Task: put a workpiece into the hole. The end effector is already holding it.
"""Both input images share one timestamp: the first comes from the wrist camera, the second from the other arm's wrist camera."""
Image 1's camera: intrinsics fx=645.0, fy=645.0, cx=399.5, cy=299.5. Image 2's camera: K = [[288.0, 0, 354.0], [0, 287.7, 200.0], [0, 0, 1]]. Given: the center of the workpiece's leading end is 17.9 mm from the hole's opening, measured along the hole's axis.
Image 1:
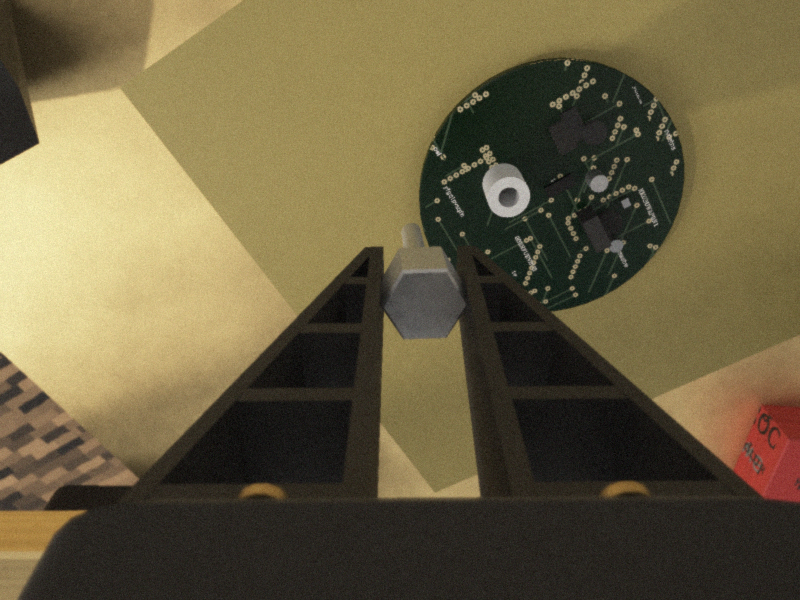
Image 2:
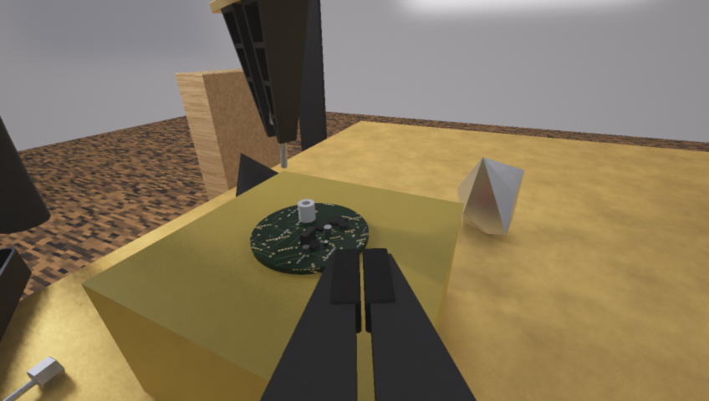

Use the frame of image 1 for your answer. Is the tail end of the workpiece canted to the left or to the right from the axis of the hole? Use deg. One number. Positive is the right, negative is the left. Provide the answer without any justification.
3.5
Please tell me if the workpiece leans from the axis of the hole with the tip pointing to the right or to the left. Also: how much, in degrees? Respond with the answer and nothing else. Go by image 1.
Left, 3.5°
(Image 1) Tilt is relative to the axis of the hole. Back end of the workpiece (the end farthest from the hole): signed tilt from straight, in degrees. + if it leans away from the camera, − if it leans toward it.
-3.1°
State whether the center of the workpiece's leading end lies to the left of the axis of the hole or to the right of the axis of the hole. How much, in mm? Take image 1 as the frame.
Left, 26.1 mm
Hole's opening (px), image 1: (508, 197)
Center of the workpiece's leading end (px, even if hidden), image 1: (411, 231)
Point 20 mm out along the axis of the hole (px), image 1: (521, 225)
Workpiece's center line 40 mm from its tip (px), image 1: (423, 299)
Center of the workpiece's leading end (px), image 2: (284, 167)
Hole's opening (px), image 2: (306, 202)
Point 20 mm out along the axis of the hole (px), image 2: (303, 175)
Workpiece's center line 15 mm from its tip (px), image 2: (283, 146)
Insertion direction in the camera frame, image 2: [0.00, 0.89, 0.46]
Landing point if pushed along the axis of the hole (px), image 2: (287, 190)
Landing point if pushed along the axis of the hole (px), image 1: (410, 205)
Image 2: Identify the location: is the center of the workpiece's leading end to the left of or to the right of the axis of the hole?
Left
